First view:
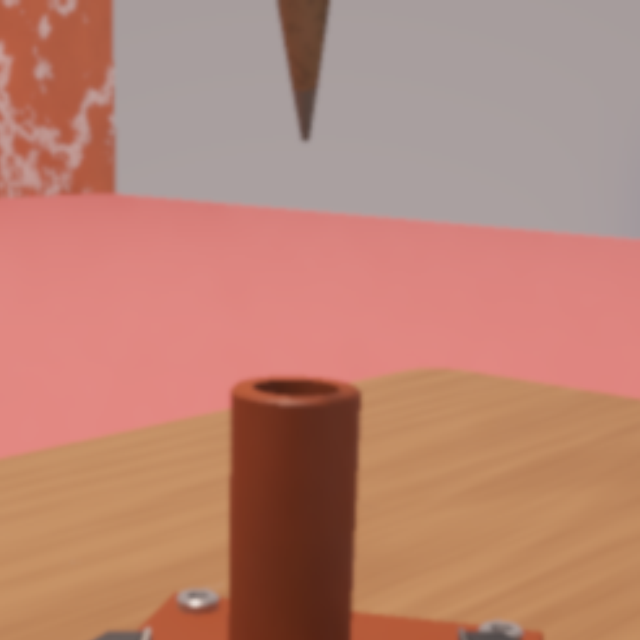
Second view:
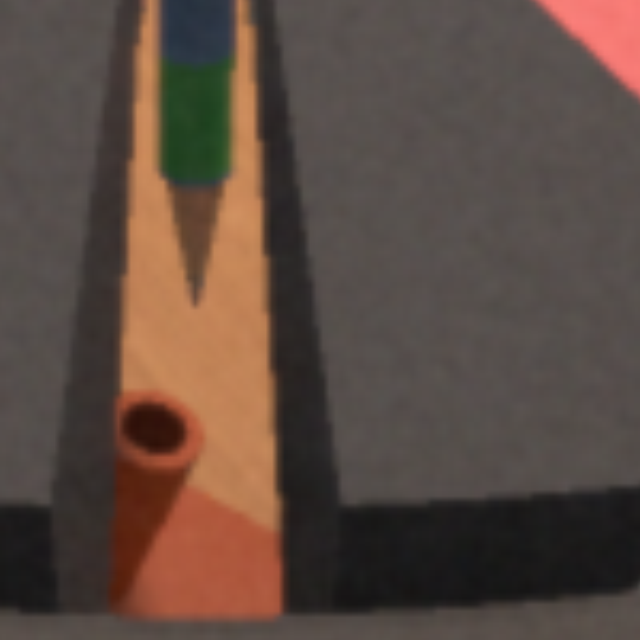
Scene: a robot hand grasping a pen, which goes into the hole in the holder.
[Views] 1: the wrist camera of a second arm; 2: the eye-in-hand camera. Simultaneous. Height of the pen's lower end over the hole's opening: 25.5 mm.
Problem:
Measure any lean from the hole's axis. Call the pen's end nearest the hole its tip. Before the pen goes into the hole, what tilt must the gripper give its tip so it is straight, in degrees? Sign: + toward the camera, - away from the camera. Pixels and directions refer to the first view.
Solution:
+17°

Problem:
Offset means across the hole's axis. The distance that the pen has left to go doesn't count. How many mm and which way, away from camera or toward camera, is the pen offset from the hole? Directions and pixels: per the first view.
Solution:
2 mm toward the camera.

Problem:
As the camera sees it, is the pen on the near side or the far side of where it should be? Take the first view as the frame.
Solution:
the near side

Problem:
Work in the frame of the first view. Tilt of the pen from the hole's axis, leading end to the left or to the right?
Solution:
Right

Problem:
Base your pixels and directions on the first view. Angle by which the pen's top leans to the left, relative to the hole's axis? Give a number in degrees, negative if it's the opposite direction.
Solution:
2
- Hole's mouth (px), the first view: [296, 387]
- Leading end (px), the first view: [305, 139]
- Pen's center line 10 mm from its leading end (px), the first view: [303, 36]
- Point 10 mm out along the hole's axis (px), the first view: [298, 293]
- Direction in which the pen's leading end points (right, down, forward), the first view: [0.02, 0.78, 0.62]
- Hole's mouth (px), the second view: [154, 427]
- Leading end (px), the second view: [195, 304]
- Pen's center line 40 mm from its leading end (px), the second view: [195, 27]
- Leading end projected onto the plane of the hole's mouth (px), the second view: [142, 425]
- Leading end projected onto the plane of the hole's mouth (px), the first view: [298, 390]
